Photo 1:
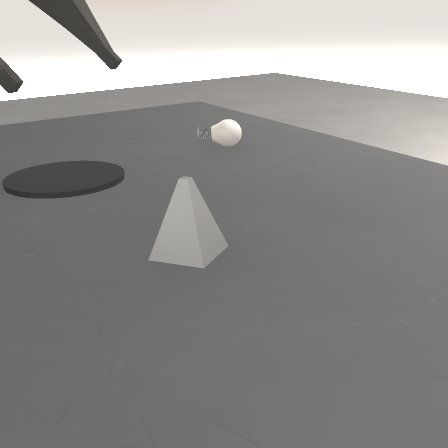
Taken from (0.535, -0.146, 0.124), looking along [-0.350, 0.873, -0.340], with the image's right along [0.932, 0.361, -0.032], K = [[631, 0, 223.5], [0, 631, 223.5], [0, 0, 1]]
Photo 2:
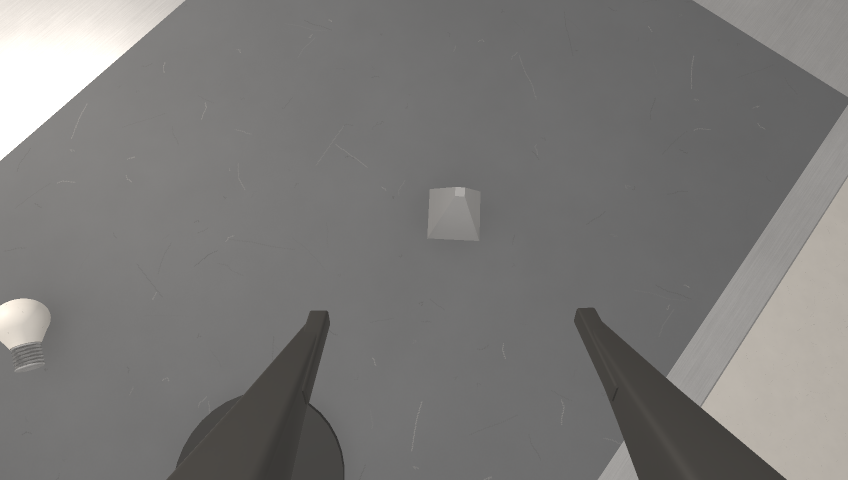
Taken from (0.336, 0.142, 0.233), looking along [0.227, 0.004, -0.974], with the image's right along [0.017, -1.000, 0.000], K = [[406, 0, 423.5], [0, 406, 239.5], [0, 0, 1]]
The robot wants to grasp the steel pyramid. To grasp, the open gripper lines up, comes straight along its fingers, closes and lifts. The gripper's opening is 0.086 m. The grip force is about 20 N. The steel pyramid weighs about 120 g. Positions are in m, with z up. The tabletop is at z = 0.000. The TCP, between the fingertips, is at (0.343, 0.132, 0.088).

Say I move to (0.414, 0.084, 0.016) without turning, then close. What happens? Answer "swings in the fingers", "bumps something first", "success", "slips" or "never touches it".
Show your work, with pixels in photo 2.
Open fingertips: (452, 195) and (605, 194)
Their height above the table: 0.016 m
Way in: a finger hits the steel pyramid at (453, 206).
Answer: bumps something first
